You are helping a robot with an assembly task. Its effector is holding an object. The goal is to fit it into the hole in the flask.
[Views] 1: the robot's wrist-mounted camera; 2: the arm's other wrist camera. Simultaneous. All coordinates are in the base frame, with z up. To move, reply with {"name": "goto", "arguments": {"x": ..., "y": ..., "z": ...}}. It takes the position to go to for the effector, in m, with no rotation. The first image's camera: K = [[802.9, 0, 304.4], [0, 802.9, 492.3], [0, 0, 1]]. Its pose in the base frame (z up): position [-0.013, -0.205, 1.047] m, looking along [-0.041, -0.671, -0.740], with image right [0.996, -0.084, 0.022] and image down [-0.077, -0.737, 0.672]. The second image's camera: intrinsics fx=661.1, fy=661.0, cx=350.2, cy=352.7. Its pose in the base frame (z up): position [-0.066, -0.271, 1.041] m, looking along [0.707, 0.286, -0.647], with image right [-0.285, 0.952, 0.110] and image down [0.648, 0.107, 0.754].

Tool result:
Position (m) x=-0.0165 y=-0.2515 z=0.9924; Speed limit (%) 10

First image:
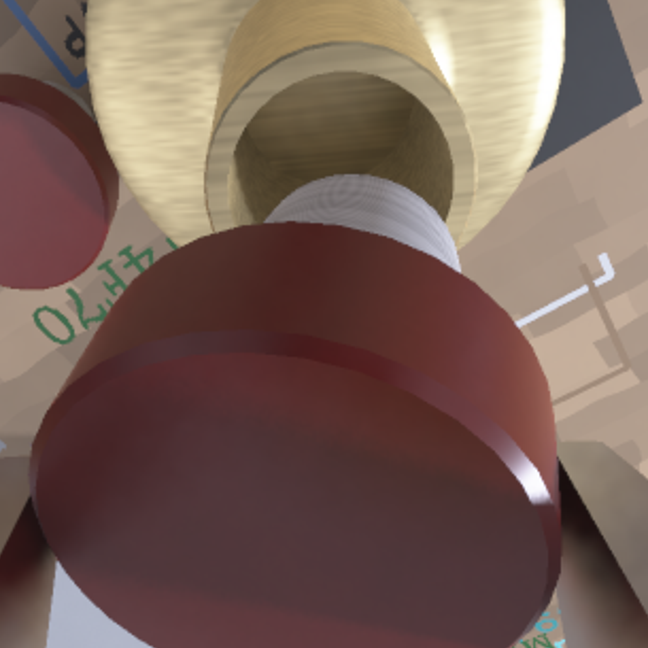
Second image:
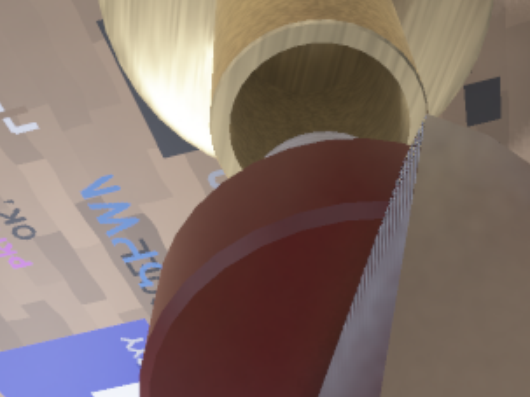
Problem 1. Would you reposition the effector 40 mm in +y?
{"name": "goto", "arguments": {"x": -0.0165, "y": -0.2115, "z": 0.9924}}

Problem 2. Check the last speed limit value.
10%
